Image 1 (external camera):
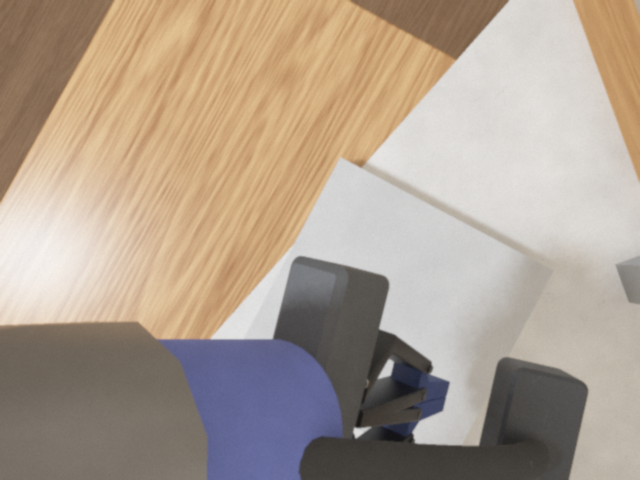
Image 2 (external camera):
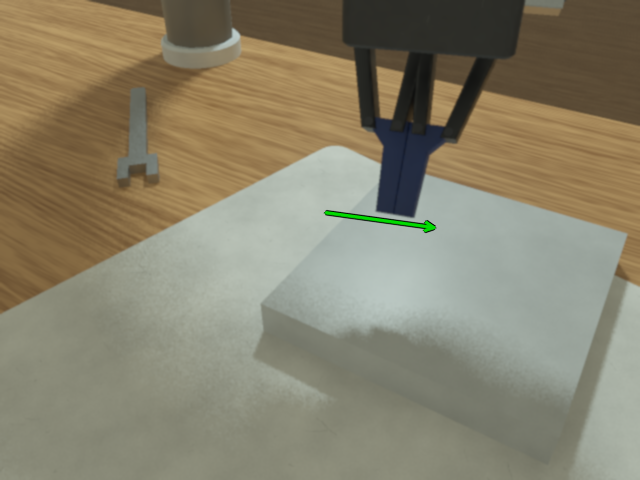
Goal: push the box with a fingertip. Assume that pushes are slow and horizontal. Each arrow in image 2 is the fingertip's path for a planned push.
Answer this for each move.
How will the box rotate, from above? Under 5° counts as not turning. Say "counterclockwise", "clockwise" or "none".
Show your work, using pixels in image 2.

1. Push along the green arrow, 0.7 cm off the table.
Center of mass: [453, 280]
Path: [326, 212] to [433, 227]
Looking along the push, its line passes 5.5 cm left of the center of mass.
Pushing on the left turns it clockwise.
Answer: clockwise
